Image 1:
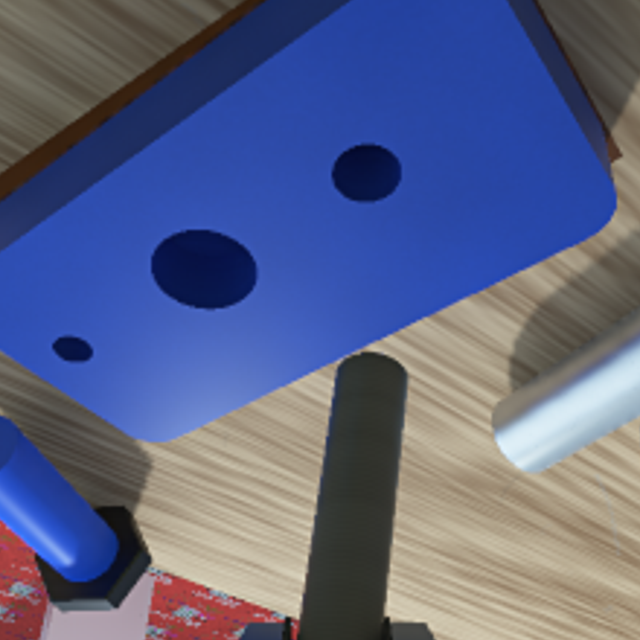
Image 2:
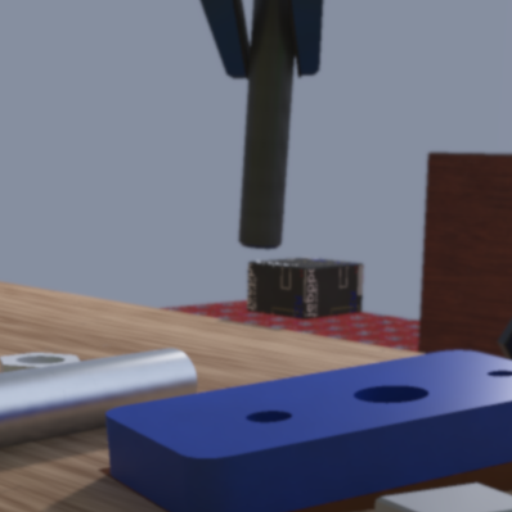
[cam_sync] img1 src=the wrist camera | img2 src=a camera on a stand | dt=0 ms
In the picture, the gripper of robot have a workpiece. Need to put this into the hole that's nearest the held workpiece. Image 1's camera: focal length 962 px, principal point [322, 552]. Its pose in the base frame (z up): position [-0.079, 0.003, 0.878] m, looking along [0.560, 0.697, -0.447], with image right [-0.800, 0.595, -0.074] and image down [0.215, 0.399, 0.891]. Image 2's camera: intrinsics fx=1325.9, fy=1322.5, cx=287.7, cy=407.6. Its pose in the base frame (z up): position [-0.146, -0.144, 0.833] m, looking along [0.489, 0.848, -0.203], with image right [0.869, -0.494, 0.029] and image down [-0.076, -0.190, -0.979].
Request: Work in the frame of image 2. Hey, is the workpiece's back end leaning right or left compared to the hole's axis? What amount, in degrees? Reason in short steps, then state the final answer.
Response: Leading end at [259, 246]
30 mm back along its center line: [270, 80]
If it were straight, that would be at [251, 80]
The difference has a component of 19.2 px right
At about 5.56 px/mm, that's 19.2 / 5.56 = 3.5 mm
Its back end leans asin(3.5 / 30) = 7° that way, so its leading end points left
So: right, 7°
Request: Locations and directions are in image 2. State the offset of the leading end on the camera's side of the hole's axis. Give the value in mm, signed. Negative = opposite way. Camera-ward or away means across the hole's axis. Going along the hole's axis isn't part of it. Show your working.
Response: Image 2: leading end at [259, 246], hole at [269, 416]
Image 1: leading end at [372, 371], hole at [366, 174]
Let g be the gap along the axis, d the offset away from image 2's camera, and s the offset to the right in image 2
s ≈ -0.1 mm
In image 2 it looks 31.7 mm out along the axis: 0.97 g + 0.25 d = 31.7
In image 1 it looks 20.5 mm out along the axis: 0.63 g + 0.77 d + 0.07 s = 20.5
Solving: g = 32.7 mm, d = -0.1 mm
So: 0.1
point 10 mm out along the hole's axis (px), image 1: [368, 229]
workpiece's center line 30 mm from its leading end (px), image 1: [342, 612]
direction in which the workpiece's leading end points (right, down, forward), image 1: [0.12, -0.86, 0.49]
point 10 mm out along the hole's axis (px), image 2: [266, 365]
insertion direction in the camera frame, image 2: [0.05, 0.97, 0.24]
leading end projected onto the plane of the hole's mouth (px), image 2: [268, 416]
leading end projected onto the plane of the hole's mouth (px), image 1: [367, 173]
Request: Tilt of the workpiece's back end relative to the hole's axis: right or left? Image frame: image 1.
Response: left
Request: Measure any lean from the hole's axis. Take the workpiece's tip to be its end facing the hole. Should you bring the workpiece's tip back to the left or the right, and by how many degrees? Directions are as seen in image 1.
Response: The left, 7°
